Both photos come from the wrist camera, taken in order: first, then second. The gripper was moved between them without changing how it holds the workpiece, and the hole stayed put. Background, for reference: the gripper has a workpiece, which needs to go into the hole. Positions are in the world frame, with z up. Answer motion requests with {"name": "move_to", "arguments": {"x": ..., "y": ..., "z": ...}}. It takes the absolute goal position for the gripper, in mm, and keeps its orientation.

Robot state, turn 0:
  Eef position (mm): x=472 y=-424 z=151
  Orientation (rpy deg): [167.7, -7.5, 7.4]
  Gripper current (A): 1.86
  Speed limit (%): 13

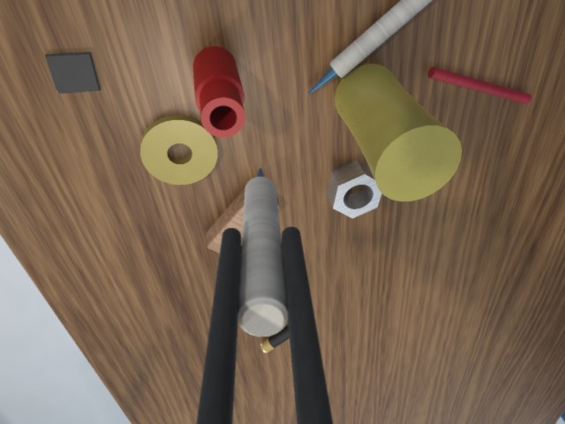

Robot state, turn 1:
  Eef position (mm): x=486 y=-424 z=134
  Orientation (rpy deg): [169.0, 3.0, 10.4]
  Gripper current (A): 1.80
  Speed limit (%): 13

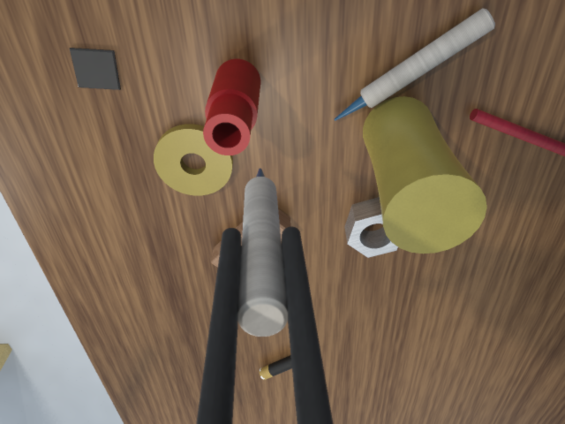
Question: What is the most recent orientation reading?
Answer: [169.0, 3.0, 10.4]

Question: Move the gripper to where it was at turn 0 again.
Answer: {"name": "move_to", "arguments": {"x": 472, "y": -424, "z": 151}}

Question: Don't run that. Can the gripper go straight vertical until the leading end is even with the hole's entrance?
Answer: {"name": "move_to", "arguments": {"x": 486, "y": -424, "z": 113}}

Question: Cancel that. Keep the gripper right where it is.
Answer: {"name": "move_to", "arguments": {"x": 486, "y": -424, "z": 134}}
